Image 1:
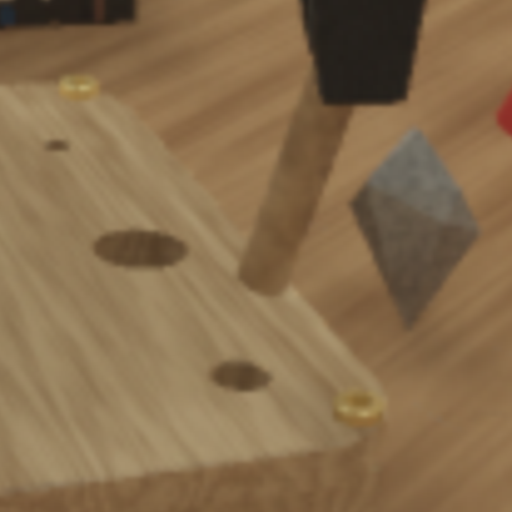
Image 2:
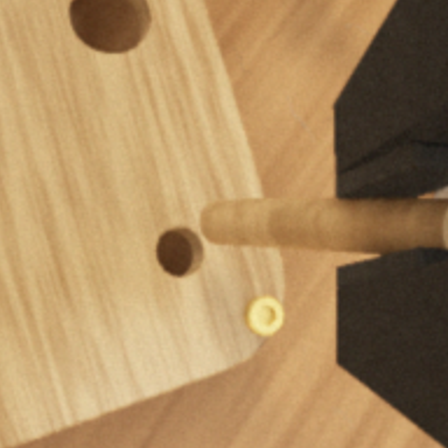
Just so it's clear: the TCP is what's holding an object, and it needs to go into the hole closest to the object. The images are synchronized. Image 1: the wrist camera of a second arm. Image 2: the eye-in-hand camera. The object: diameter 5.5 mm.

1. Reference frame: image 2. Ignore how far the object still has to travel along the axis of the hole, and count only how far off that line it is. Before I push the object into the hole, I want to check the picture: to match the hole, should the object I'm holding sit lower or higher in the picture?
lower
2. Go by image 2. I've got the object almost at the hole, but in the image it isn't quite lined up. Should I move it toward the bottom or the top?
bottom
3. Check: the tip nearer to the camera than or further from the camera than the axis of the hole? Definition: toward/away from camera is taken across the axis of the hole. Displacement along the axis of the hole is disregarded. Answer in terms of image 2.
Further
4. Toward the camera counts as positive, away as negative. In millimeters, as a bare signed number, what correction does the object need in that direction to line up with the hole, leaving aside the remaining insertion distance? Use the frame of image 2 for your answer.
2.5
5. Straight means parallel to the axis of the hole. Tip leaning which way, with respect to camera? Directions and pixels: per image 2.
Toward the camera.
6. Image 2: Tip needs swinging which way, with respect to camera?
Away from the camera.
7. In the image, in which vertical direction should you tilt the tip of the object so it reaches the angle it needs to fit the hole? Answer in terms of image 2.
Down
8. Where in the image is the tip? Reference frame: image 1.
[261, 280]
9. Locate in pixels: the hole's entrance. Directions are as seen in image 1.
[241, 375]
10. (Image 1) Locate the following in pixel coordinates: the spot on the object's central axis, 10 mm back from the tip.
[292, 195]
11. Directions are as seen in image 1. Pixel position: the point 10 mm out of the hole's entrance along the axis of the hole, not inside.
[247, 284]
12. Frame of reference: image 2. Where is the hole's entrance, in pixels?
[181, 251]
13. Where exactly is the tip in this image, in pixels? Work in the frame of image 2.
[218, 222]
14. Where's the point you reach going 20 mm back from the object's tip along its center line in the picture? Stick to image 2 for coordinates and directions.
[330, 224]
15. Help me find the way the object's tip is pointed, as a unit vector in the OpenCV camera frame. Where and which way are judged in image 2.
[-0.58, -0.15, 0.80]
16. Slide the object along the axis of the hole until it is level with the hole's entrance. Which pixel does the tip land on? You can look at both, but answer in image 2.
[193, 230]
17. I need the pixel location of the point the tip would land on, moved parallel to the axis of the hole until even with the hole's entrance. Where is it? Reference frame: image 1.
[255, 363]
